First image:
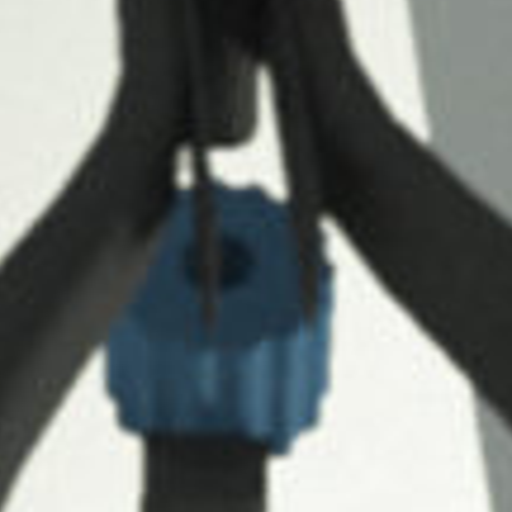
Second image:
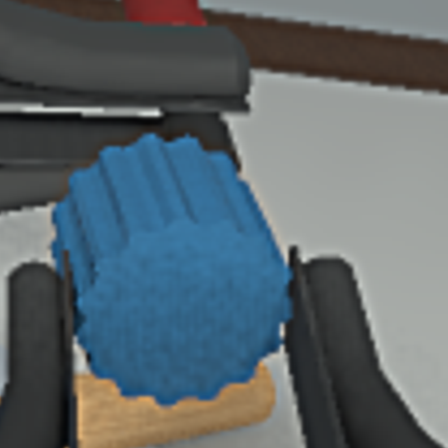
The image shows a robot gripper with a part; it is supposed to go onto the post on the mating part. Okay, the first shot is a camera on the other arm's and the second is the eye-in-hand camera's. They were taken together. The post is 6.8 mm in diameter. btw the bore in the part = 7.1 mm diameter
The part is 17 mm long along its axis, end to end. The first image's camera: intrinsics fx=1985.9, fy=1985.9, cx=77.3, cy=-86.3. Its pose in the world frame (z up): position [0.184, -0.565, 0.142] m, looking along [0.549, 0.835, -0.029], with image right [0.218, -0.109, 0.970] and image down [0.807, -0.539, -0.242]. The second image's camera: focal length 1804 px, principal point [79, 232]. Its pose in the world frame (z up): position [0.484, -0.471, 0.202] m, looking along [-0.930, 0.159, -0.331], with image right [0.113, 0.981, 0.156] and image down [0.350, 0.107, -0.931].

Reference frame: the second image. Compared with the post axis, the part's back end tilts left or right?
Right
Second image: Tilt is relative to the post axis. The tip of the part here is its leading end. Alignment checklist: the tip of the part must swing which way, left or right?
right
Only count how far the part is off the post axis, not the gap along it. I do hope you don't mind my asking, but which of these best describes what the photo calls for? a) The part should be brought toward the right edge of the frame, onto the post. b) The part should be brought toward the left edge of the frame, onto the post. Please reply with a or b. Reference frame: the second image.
a
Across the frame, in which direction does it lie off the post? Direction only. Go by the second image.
left
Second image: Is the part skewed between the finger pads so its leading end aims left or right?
Left
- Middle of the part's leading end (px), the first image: [217, 261]
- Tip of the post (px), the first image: [221, 128]
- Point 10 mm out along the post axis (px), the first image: [219, 211]
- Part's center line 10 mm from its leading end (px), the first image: [216, 335]
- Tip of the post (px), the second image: [207, 175]
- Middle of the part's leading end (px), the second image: [152, 226]
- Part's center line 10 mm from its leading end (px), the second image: [171, 277]
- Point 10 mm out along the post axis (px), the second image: [220, 223]
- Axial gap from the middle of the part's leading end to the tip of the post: 10 mm
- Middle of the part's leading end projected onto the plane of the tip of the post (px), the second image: [142, 178]
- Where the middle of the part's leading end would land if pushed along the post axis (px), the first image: [219, 179]
